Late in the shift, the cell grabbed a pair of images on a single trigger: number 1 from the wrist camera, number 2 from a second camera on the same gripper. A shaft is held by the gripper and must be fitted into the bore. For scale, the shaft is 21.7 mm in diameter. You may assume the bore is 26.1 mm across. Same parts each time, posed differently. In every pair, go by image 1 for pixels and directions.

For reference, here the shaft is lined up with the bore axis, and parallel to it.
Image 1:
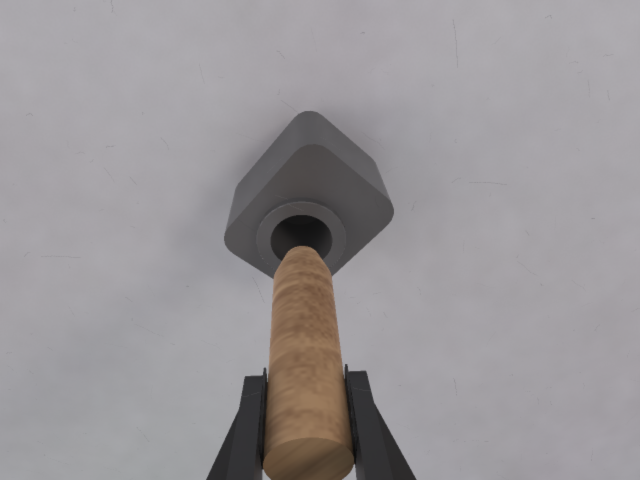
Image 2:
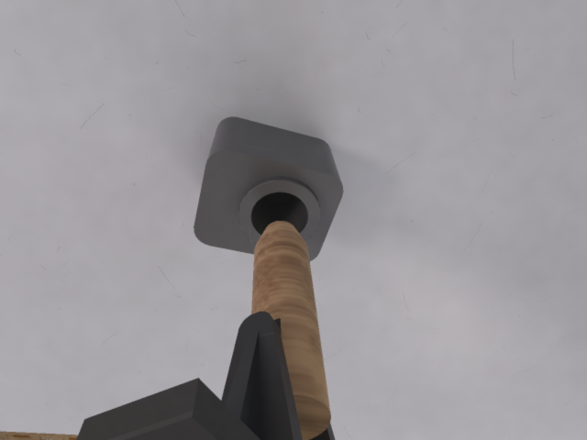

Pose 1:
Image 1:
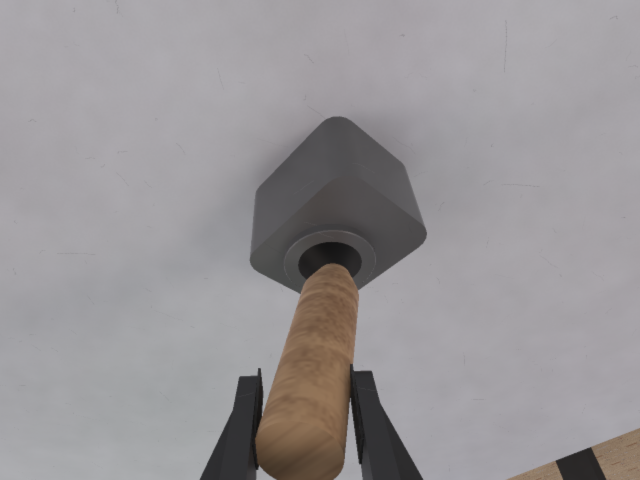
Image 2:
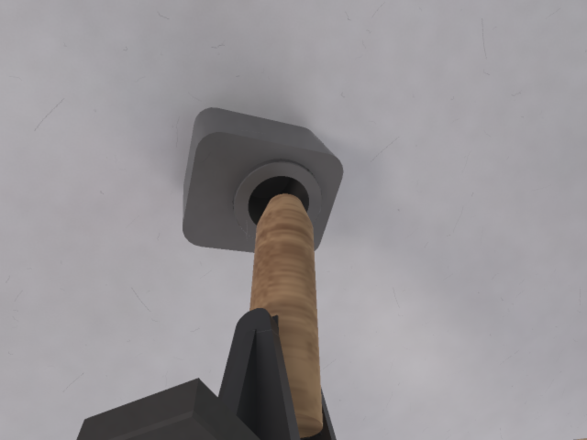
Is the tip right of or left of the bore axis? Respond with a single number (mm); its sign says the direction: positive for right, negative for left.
1

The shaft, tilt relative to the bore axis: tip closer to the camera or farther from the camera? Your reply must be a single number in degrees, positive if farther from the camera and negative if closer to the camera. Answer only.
20

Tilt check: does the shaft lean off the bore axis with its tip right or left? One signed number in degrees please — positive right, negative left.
9

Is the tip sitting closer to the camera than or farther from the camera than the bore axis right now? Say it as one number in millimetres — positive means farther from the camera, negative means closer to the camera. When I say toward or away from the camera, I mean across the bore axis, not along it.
2
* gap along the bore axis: 6 mm

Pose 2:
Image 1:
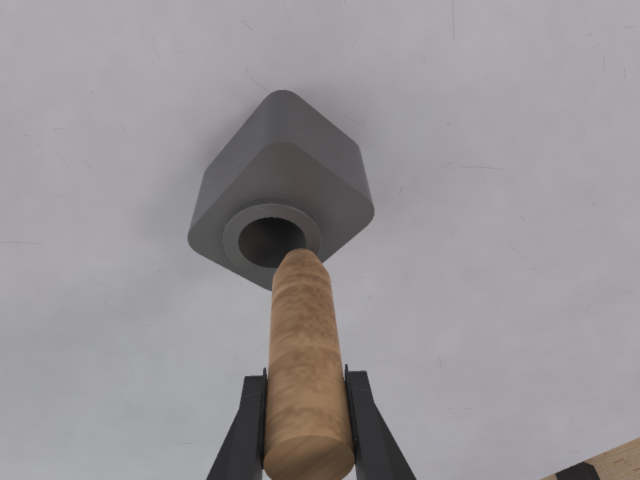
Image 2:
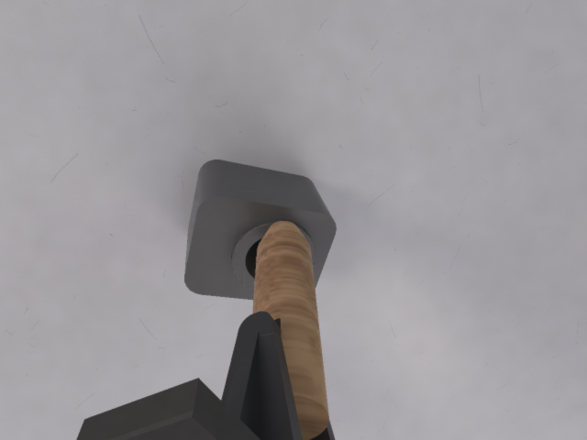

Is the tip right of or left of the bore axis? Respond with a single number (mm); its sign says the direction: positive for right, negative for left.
11

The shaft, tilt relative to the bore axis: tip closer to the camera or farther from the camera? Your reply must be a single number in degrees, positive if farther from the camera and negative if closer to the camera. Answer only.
10

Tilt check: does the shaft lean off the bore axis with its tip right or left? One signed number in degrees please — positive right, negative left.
0

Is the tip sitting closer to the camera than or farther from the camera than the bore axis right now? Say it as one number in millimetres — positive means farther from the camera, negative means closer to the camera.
9
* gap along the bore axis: 1 mm

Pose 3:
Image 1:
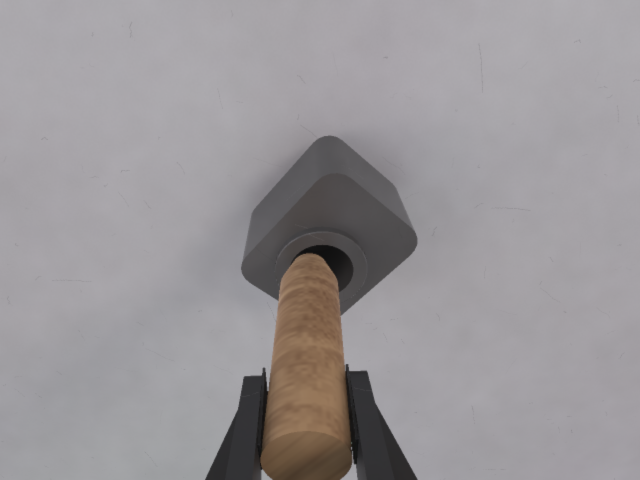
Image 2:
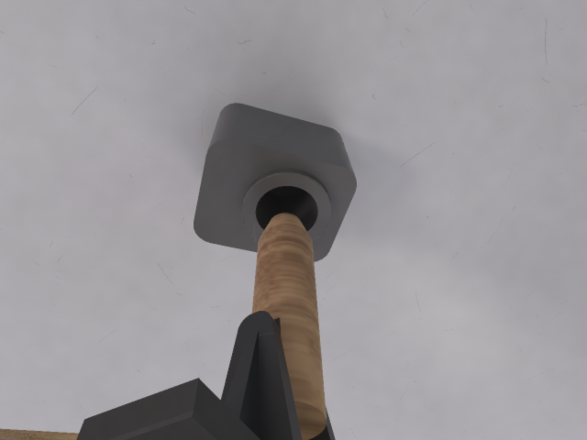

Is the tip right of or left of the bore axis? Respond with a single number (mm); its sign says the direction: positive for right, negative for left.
-5

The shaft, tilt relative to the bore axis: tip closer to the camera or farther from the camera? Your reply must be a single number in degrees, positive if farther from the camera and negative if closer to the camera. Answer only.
2

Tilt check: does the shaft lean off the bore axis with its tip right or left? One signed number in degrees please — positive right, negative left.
1

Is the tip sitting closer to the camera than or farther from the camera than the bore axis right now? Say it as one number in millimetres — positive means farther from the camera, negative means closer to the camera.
-3
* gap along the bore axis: 2 mm
